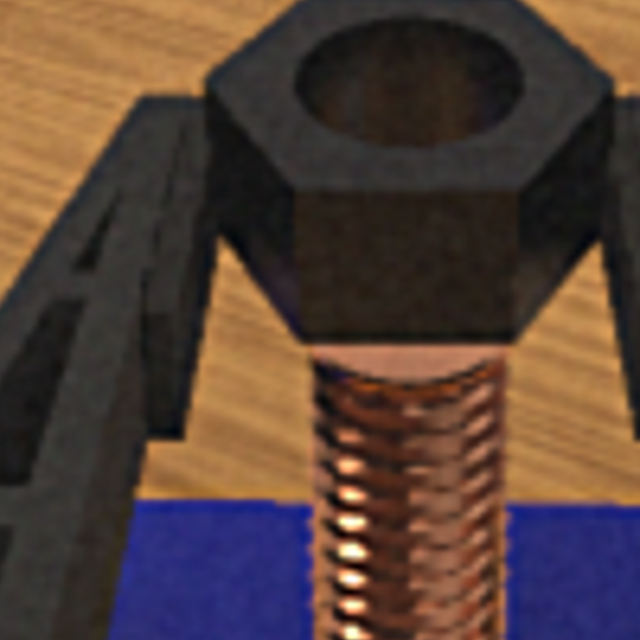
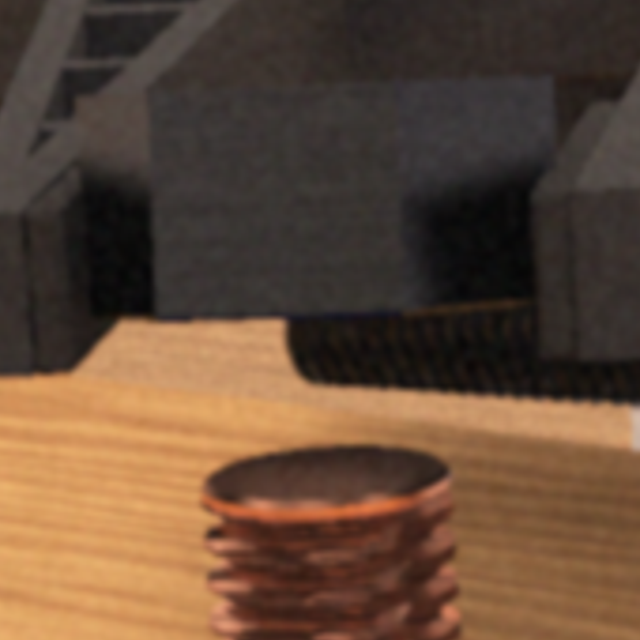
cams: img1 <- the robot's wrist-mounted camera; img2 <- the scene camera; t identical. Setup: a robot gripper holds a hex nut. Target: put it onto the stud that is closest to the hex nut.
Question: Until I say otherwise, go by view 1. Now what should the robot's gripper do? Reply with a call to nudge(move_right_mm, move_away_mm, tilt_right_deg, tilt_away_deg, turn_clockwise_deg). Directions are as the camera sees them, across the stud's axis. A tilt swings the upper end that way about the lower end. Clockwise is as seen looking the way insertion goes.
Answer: nudge(0.0, 2.3, 0, 10, 0)
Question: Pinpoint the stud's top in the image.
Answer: (409, 327)
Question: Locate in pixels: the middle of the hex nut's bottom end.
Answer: (409, 230)
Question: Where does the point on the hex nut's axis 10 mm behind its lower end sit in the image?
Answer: (409, 120)
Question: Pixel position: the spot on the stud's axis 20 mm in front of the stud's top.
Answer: (409, 91)
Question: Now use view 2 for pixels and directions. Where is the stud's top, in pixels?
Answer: (324, 472)
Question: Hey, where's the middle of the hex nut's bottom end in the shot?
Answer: (320, 310)
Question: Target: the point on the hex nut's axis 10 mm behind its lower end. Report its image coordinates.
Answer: (314, 145)
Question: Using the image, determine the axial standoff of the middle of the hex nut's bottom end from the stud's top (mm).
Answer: 10 mm
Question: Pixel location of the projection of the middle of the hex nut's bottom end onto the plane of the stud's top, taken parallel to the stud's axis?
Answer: (330, 463)
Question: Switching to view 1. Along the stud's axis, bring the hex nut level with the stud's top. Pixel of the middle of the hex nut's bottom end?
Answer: (409, 343)
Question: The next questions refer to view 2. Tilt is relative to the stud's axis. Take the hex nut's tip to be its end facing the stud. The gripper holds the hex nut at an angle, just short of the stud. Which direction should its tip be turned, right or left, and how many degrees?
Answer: Right, 2 degrees
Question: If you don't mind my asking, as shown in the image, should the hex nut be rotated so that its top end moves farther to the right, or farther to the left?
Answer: Its top end should move 2° farther to the left.
